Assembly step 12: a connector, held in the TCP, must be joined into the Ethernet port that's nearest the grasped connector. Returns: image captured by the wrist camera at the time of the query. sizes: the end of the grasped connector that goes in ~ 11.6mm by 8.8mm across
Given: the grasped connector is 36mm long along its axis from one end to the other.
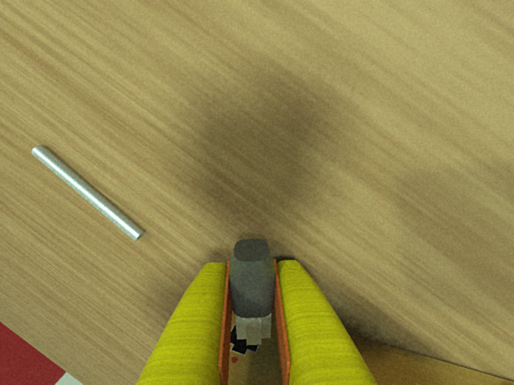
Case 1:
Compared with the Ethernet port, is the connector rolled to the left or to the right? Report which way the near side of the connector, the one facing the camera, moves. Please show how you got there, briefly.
Across its leading end, its midline runs from [237, 331] to [269, 329]
Matched to the Ethernet port, that would run from [239, 324] to [268, 336]
So it's rolled about 25° to the right
So: Right

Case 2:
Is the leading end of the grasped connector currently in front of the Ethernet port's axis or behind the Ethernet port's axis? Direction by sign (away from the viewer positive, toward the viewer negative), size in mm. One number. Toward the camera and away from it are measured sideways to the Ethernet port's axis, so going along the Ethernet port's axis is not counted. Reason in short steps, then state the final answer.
Leading end at [253, 330], Ethernet port at [244, 337]
Gap along the axis ≈ 6.9 mm
Pushed straight in, it lands at [256, 341]
Its miss has a component of 7.2 px toward the viewer
Scale that way ≈ 2.56 px/mm
Offset = 7.2 / 2.56 = 2.8 mm
So: -2.8

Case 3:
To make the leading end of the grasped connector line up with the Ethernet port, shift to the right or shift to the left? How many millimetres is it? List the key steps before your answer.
Leading end at [253, 330], Ethernet port at [244, 337]
Gap along the axis ≈ 6.9 mm
Pushed straight in, it lands at [256, 341]
Its miss has a component of 10.4 px to the right
Scale that way ≈ 2.72 px/mm
Offset = 10.4 / 2.72 = 3.8 mm
So: 3.8 mm left

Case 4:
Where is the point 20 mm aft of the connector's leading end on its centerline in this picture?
[252, 289]

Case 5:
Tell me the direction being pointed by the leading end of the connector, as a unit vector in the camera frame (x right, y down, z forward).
[0.01, 0.89, 0.45]

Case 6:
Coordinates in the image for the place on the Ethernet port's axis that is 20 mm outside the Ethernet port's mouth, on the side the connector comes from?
[236, 303]
